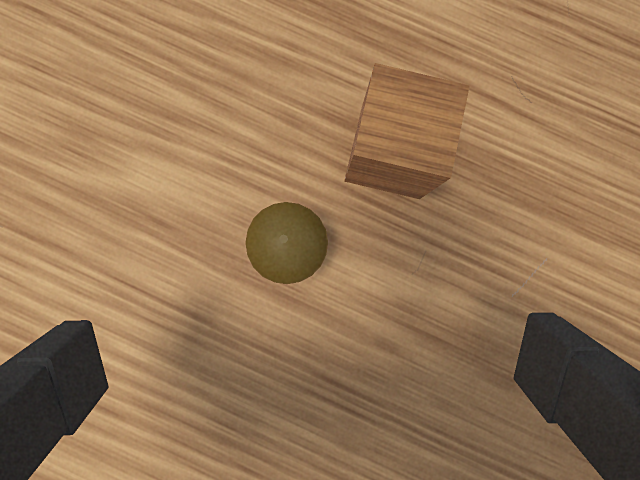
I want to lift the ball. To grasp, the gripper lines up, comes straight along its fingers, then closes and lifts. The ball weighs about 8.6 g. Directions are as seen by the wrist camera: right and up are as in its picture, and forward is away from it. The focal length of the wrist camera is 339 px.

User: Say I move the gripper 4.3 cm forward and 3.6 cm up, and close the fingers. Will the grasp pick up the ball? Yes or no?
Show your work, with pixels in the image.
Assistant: Open fingertips: (175, 219) and (450, 217)
Their height above the table: 1.4 cm
Way in: clear.
The fingers overlap it by 2.0 cm from their tips.
Width at the pads: 3.0 cm
Once gripped, the pads press on it head-on.
Weight: about 8.6 g
Center of mass: (287, 242)
The pads can hold that.
Answer: Yes

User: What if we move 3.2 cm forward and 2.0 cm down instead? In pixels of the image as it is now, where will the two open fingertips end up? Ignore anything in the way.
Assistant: (162, 380) and (465, 374)
